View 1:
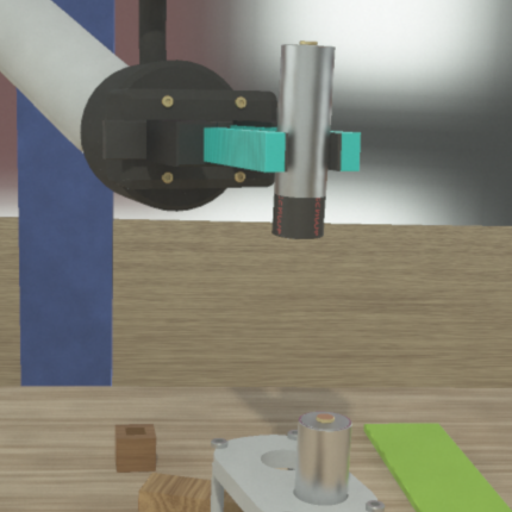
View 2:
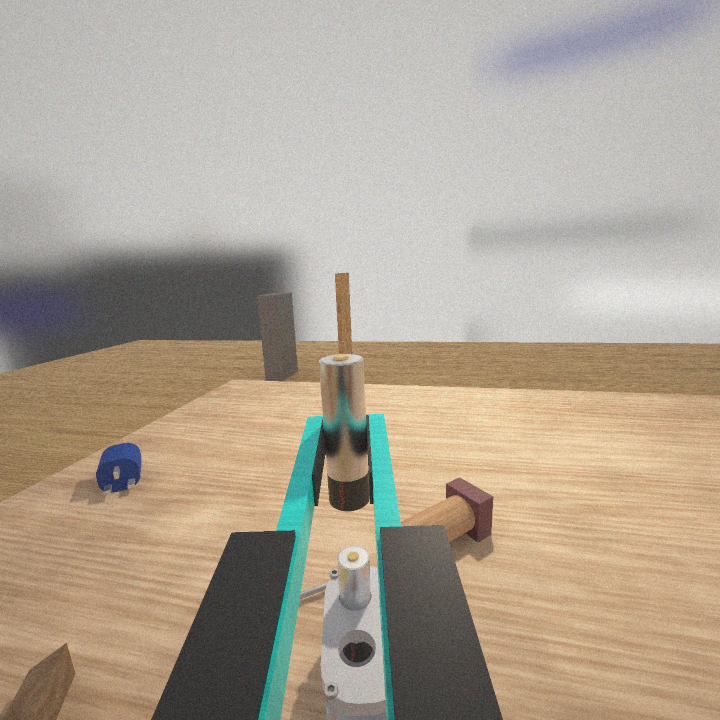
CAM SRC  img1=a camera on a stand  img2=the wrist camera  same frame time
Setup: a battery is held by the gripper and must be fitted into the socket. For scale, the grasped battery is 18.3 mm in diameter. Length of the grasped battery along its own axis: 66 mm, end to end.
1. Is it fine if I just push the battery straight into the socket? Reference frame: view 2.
Yes. It's lined up and straight, so push it straight in.
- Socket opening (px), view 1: x=286, y=459
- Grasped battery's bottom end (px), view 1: x=297, y=235
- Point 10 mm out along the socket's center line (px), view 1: x=287, y=434
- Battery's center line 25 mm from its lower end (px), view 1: x=301, y=163
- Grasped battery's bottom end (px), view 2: x=349, y=499
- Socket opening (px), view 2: x=357, y=647
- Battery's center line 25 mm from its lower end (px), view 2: x=346, y=448
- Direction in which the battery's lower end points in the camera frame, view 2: [0.05, 0.97, 0.24]
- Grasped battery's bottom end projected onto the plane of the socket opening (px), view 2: x=357, y=647
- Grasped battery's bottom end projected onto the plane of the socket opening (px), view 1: x=285, y=459
